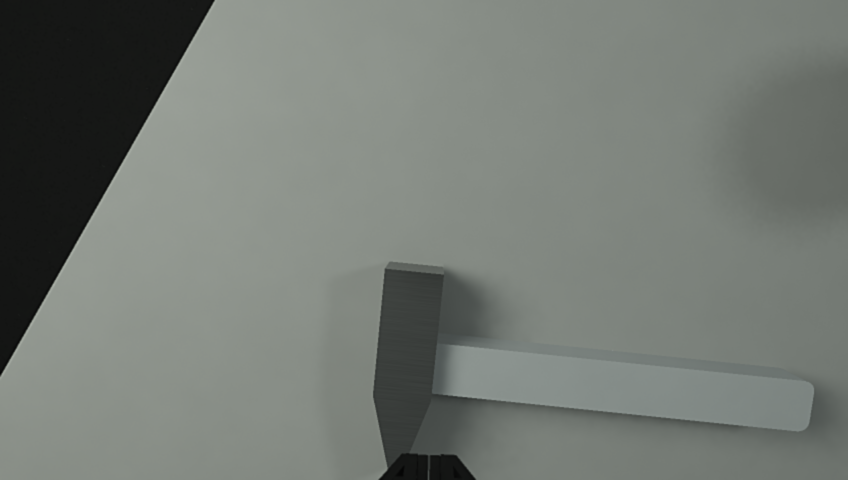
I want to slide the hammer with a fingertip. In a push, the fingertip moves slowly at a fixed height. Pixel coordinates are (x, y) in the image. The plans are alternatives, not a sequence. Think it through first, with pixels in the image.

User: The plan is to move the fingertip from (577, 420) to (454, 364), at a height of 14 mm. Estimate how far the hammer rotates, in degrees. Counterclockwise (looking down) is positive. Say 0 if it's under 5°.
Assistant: Center of mass: (427, 356)
Looking along the push, its line passes 2 mm right of the center of mass.
The fingertip meets that side 71° from head-on, so it slides along it, and the force ends up right of the center of mass.
That turns it counterclockwise.
Answer: 22

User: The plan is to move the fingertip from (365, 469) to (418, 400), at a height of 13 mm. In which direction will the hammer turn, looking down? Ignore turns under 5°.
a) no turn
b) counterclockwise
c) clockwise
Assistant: Center of mass: (427, 356)
Looking along the push, its line passes 11 mm right of the center of mass.
Pushing on the right turns it counterclockwise.
Answer: b

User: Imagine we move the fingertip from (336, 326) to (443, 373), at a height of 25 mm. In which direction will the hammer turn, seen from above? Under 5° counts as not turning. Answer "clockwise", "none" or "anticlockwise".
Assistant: Center of mass: (427, 356)
Looking along the push, its line passes 2 mm right of the center of mass.
That leaves almost no lever to turn it.
Answer: none
